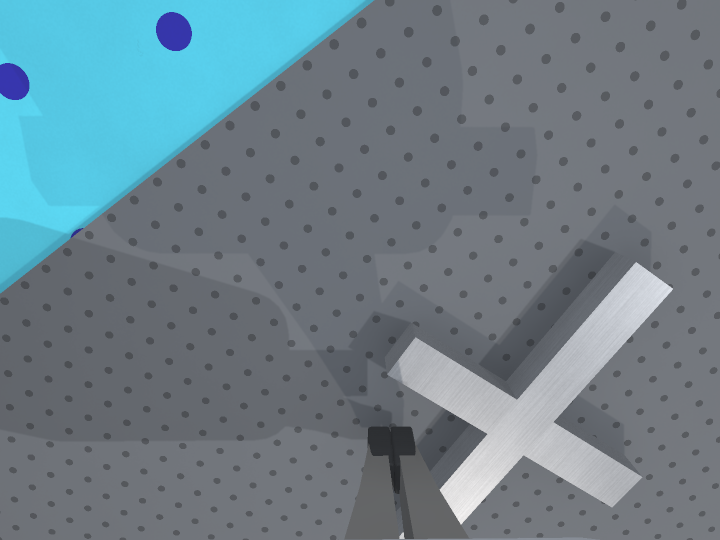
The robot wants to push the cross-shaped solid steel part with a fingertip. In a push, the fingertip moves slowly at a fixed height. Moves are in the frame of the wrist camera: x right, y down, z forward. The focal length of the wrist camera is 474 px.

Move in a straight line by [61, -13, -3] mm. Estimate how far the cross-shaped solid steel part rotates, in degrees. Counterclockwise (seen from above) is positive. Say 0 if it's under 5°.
0
